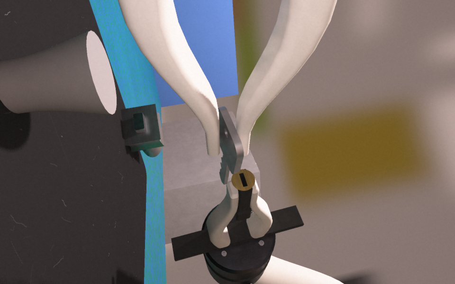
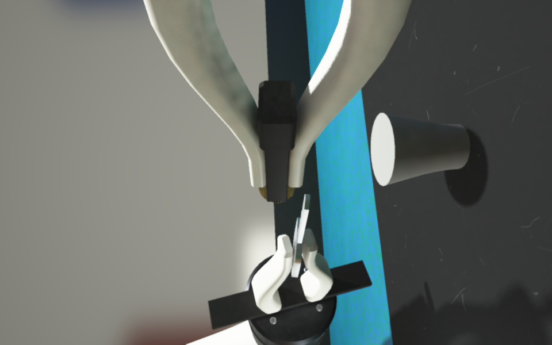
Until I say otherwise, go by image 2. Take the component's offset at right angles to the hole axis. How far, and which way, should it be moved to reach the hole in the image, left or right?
12.7 mm left
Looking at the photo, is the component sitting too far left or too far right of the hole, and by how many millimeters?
Too far right, 12.7 mm
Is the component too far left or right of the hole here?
right
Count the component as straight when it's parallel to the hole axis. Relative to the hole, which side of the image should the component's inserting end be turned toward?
Left
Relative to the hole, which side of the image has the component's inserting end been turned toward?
Right
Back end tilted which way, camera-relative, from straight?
Toward the camera.
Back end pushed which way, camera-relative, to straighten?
Away from the camera.
